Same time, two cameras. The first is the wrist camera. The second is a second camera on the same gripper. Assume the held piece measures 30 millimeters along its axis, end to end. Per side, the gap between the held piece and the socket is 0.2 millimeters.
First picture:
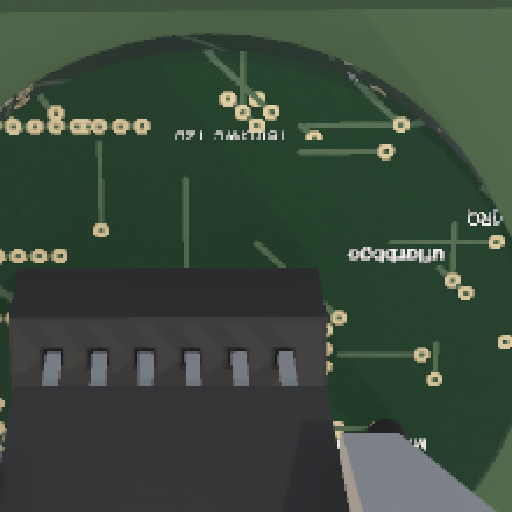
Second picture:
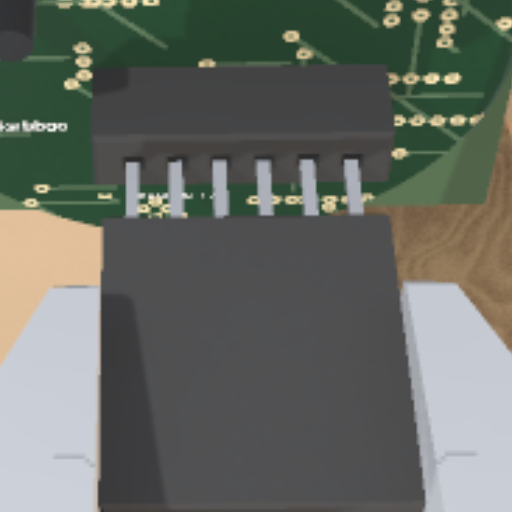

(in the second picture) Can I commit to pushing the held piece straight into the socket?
Yes. It's lined up and straight, so push it straight in.
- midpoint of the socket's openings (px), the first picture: (168, 358)
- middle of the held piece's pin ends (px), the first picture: (169, 358)
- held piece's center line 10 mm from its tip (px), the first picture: (170, 445)
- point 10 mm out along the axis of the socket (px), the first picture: (168, 445)
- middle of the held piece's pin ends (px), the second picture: (241, 164)
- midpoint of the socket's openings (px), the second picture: (242, 162)
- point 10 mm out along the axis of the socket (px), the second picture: (247, 267)
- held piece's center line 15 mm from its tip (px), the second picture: (250, 327)
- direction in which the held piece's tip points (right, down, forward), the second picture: [0.01, -0.74, 0.67]
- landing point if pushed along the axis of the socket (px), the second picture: (241, 163)
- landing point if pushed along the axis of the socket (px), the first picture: (169, 357)
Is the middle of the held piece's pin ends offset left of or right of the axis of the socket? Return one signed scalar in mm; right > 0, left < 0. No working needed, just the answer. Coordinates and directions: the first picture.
0.1
